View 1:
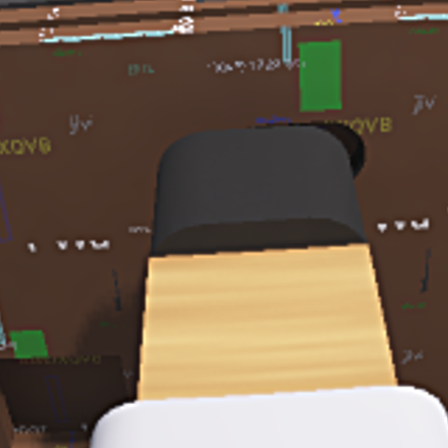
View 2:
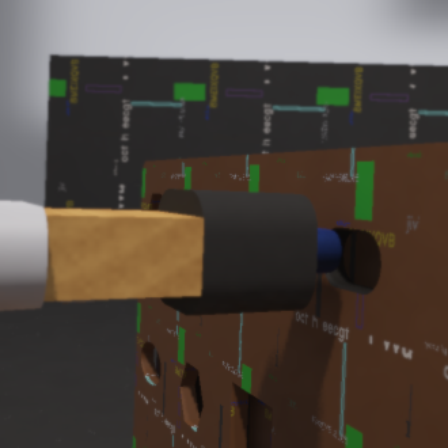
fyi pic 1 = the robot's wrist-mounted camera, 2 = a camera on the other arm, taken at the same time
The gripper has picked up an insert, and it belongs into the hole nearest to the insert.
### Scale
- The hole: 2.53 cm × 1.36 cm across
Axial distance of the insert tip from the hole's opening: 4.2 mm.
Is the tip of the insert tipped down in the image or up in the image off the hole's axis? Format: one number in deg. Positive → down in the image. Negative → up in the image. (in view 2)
0
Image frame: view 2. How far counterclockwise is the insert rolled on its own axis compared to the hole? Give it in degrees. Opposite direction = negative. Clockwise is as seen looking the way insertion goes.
0
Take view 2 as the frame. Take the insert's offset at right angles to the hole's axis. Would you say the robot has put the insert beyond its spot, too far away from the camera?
Yes
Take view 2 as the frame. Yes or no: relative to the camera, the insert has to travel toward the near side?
Yes
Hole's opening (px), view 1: [294, 158]
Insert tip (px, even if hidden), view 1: [253, 164]
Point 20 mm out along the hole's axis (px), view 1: [302, 221]
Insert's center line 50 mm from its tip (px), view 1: [265, 355]
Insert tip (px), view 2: [319, 249]
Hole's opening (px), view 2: [349, 259]
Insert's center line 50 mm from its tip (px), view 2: [114, 249]
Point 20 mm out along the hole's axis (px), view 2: [274, 260]
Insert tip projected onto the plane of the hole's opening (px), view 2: [333, 248]
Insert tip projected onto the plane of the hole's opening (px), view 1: [252, 152]
